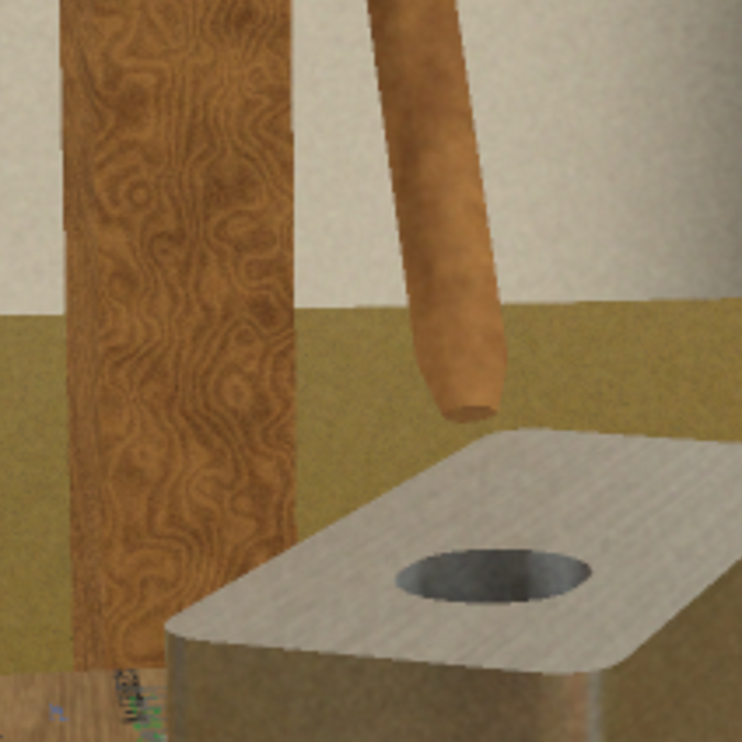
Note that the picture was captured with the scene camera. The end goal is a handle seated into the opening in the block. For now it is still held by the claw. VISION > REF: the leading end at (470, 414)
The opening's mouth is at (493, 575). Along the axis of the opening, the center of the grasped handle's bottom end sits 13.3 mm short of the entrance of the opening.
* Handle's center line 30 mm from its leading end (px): (415, 26)
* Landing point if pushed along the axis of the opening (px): (470, 593)
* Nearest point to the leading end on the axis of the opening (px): (493, 399)
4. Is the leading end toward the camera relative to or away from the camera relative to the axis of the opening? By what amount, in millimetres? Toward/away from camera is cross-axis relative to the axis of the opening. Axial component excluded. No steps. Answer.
Toward, 5.3 mm
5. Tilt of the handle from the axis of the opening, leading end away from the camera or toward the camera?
Toward
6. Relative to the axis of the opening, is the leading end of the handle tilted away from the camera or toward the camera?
Toward
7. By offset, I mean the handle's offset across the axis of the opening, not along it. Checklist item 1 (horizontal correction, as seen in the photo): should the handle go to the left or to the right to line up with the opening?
Right
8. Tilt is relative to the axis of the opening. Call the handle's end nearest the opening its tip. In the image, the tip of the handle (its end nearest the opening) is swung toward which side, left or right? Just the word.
right
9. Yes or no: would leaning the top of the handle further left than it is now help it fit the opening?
no
